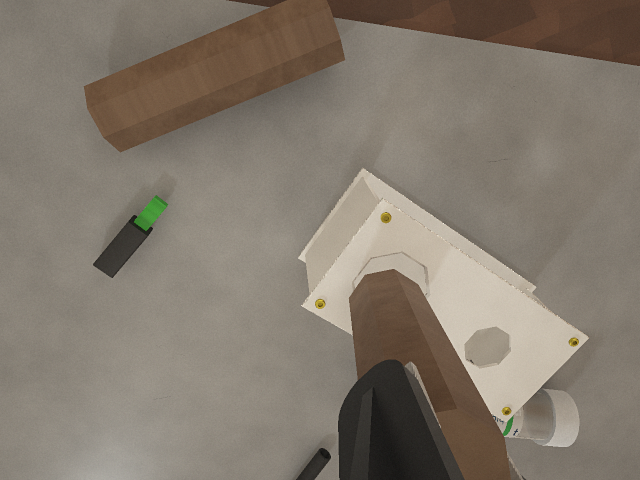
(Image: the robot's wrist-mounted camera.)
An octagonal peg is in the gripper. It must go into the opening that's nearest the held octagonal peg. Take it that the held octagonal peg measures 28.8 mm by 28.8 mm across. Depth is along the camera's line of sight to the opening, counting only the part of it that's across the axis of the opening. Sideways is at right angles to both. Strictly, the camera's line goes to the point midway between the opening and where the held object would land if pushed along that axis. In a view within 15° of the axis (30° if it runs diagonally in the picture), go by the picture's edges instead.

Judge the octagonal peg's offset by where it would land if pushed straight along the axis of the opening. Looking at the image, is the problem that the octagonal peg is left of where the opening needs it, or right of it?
It's left of it.

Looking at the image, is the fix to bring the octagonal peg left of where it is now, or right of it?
The fix is to bring it right.

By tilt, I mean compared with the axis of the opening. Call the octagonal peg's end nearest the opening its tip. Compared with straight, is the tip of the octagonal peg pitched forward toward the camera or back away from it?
The tip is pitched back away from the camera.

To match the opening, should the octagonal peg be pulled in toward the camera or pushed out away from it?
Pulled in

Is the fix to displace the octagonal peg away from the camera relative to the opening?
No
